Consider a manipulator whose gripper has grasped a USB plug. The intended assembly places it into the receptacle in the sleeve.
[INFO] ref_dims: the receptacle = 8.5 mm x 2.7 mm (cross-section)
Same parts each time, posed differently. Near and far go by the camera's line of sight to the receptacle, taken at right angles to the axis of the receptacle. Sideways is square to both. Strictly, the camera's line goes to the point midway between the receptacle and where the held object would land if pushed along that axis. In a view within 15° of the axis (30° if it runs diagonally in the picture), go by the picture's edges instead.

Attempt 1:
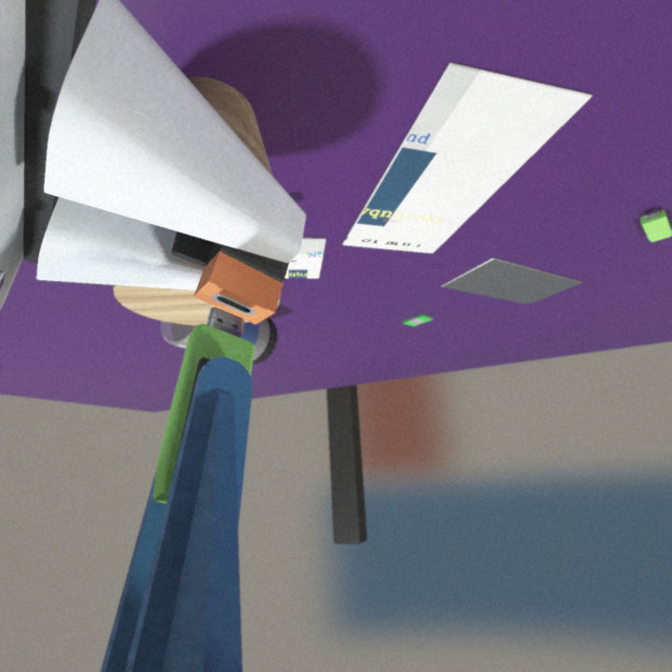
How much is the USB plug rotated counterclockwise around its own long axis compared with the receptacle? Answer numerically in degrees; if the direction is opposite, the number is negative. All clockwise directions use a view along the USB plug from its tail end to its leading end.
0
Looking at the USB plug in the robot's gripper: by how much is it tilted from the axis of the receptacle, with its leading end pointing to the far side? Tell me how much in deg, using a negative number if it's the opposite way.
16
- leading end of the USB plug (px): (227,314)

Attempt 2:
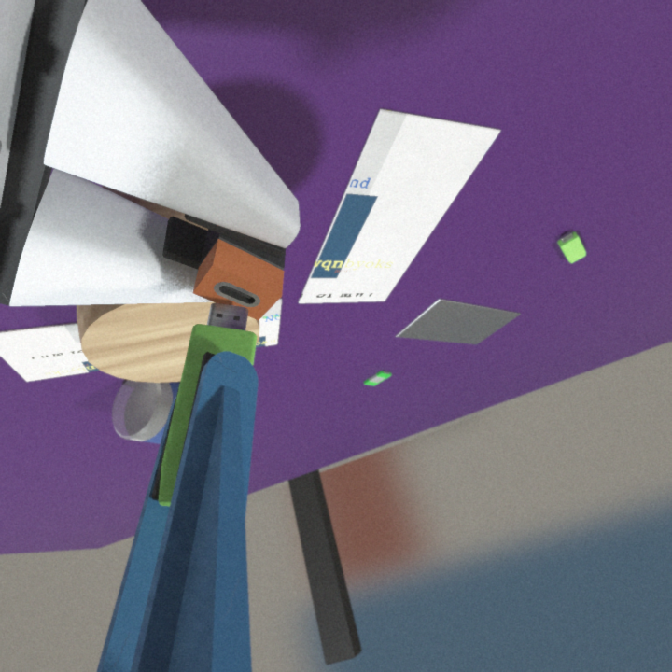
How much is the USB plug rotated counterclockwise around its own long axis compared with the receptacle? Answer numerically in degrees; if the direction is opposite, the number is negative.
22
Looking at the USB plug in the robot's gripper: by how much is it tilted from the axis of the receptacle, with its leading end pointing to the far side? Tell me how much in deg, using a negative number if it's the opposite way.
-6
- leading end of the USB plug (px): (230,307)

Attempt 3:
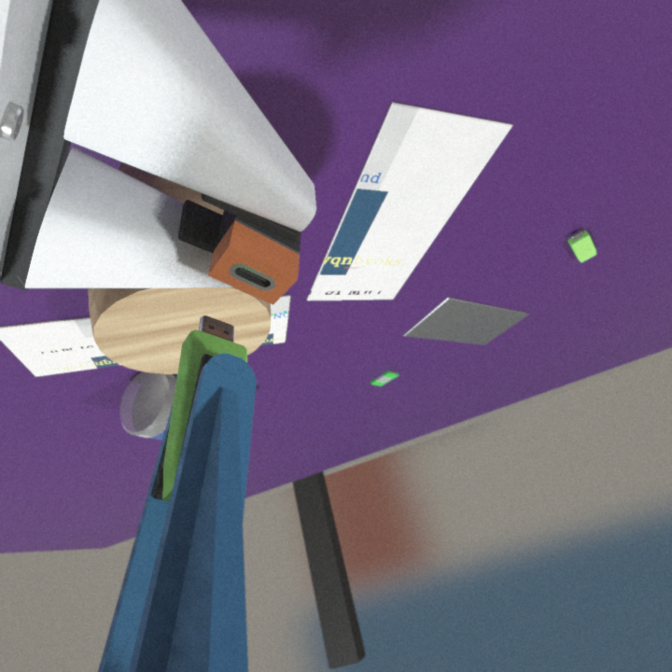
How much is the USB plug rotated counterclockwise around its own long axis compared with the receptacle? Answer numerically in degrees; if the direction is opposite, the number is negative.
0
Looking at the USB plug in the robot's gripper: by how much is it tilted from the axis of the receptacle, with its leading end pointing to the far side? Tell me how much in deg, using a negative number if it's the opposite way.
7
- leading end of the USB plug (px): (217,322)

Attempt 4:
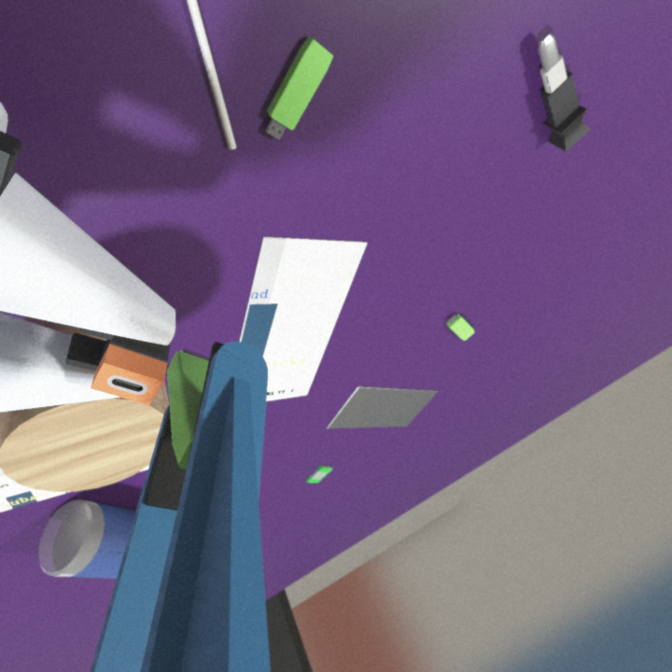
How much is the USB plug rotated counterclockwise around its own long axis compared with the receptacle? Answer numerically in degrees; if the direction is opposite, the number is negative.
0
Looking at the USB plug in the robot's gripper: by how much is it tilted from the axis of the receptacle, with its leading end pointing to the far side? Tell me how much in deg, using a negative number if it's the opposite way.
18
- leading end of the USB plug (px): (196,357)
